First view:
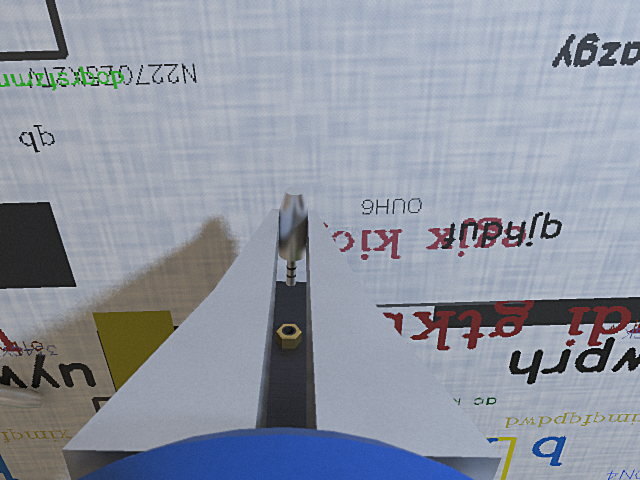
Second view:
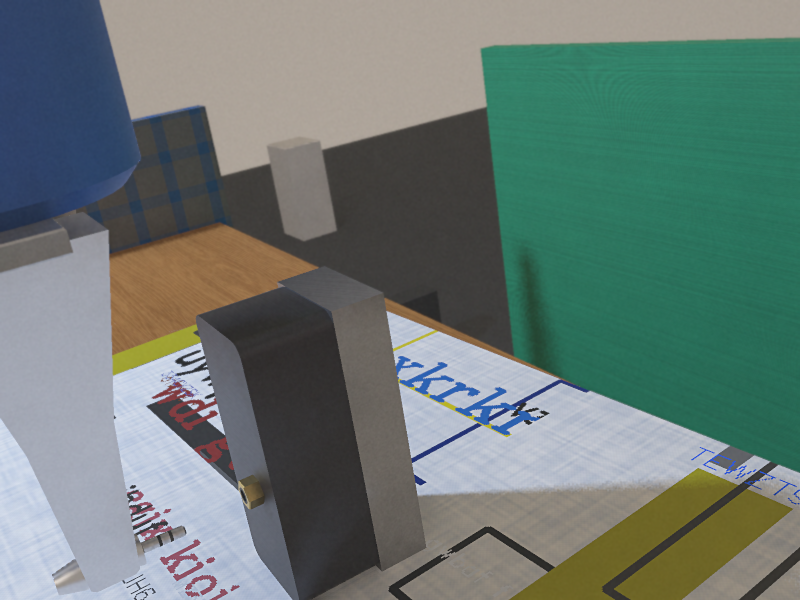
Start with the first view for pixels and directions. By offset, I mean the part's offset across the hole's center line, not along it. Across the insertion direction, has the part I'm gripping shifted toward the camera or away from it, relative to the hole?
It has shifted away from the camera.

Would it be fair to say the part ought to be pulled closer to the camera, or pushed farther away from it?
pulled

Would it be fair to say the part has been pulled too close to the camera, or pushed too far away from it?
pushed
